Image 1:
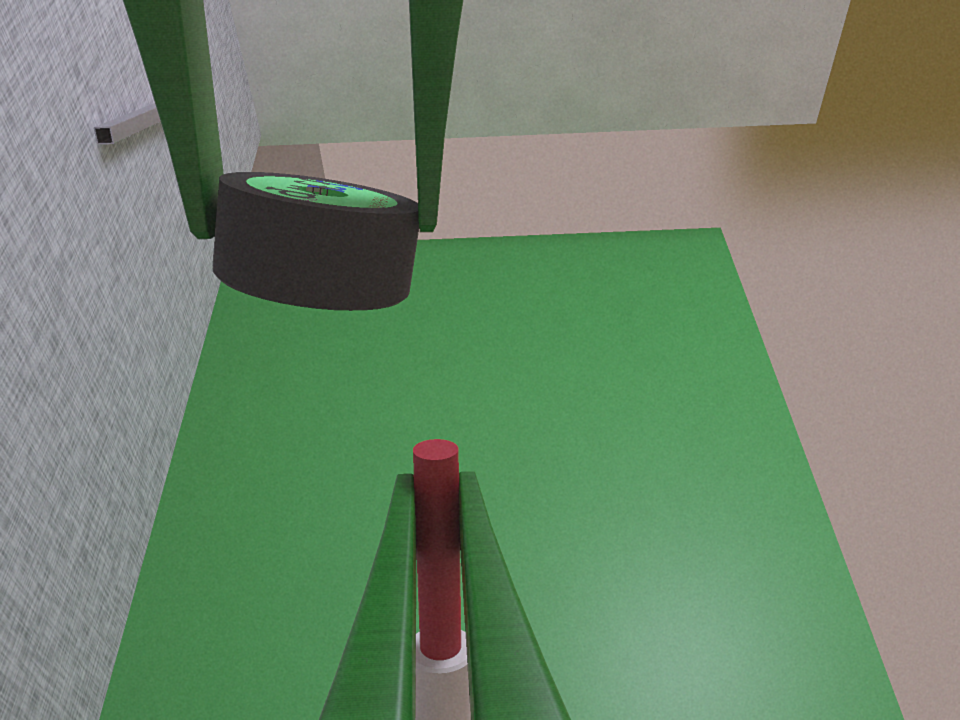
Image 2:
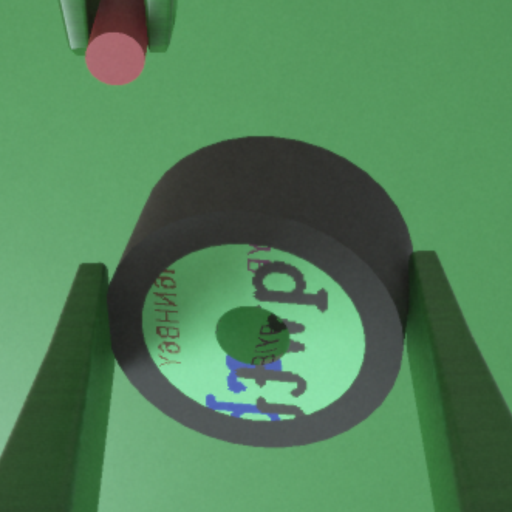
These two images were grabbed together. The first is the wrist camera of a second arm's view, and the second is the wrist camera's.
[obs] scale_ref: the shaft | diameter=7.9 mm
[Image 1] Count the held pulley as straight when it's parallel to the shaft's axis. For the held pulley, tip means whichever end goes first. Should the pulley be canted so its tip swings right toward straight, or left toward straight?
Right

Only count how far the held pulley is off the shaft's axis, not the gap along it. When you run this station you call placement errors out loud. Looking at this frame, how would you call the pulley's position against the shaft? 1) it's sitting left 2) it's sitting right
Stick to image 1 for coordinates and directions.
1

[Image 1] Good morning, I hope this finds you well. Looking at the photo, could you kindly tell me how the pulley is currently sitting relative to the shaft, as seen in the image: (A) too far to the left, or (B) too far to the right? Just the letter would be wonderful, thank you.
A

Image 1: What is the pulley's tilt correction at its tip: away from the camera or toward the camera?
The tip needs 1.8° away from the camera.

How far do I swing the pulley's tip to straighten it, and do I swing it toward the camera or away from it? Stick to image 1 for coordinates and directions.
1.8°, away from the camera

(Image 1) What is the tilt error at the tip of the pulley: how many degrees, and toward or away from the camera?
1.8° toward the camera

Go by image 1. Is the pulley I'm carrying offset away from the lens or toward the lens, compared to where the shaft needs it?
It's offset away from the lens.

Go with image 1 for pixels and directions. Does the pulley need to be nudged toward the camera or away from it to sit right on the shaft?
Toward it
